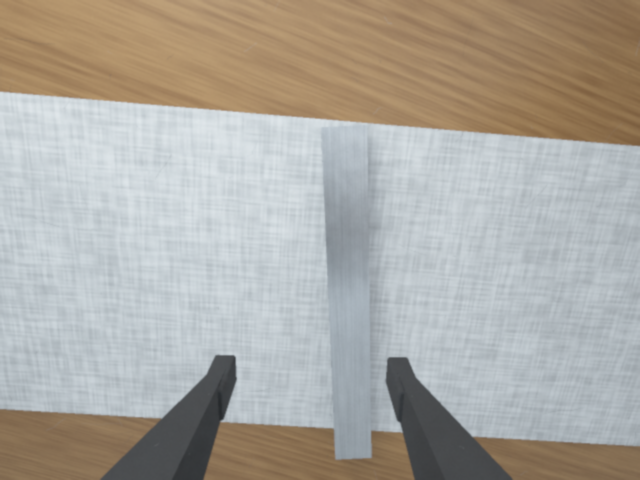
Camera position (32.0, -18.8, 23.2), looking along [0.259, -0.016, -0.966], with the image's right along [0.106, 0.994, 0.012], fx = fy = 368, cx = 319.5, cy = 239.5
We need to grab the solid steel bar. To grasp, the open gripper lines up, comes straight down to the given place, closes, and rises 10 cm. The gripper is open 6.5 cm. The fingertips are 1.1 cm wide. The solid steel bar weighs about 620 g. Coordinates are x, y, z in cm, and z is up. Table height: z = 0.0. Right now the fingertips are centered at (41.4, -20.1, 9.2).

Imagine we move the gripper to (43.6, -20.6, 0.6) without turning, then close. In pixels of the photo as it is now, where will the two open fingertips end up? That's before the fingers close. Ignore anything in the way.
(261, 319) and (357, 321)

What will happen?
A finger hits the solid steel bar on the way in.

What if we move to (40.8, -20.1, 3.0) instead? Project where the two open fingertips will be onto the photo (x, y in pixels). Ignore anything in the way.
(256, 295) and (366, 296)
